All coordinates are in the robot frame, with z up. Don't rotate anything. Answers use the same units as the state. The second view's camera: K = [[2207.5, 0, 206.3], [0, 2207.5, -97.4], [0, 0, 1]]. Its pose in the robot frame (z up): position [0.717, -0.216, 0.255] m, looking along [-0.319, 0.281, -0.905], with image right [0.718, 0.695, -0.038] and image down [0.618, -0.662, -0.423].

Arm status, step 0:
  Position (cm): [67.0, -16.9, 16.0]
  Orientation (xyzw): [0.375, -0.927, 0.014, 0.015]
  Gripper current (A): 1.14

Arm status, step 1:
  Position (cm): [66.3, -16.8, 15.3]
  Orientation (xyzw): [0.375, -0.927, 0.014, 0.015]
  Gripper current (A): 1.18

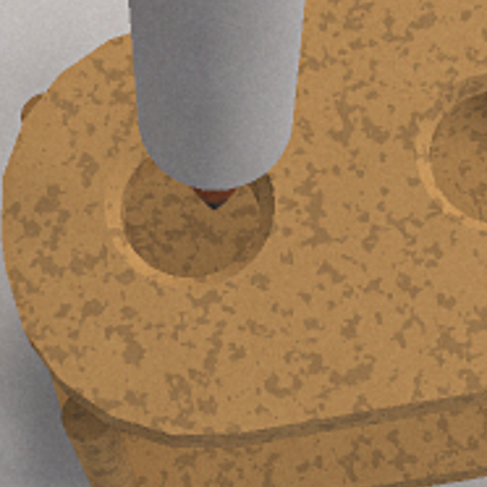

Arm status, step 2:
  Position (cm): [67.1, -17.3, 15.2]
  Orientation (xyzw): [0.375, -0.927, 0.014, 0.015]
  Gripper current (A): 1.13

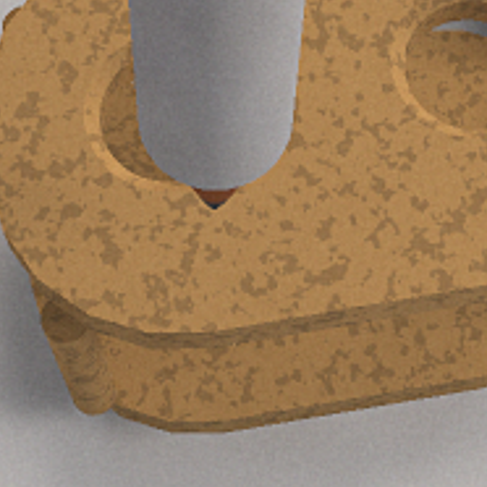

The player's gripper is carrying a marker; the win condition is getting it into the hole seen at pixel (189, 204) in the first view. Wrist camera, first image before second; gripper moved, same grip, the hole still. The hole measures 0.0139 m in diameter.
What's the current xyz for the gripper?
[67.1, -17.3, 15.2]
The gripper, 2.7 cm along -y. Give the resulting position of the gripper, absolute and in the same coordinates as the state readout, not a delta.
[67.1, -20.0, 15.2]
